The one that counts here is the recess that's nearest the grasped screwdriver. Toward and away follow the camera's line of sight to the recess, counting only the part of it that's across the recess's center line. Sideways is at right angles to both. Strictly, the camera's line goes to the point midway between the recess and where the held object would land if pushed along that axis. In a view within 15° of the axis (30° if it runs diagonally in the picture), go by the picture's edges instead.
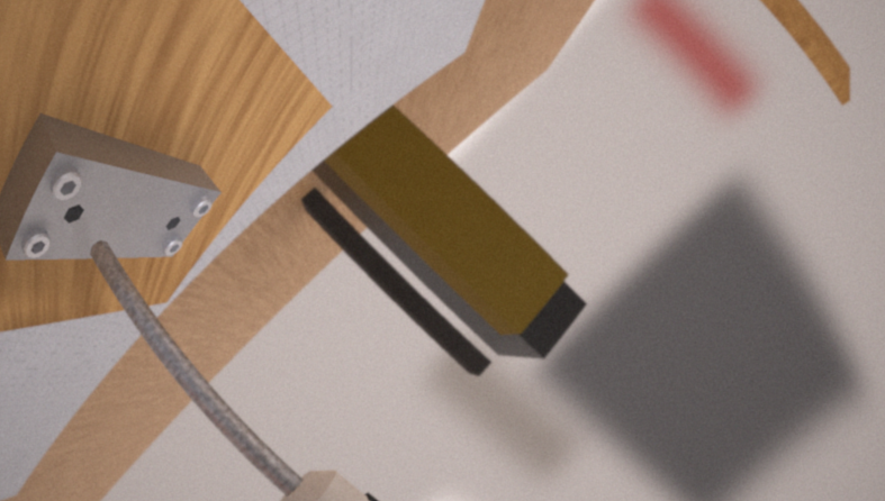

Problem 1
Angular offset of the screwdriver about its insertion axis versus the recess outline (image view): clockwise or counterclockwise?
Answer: counterclockwise
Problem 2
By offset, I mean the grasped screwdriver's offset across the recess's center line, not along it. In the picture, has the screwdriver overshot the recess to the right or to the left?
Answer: It has overshot to the right.
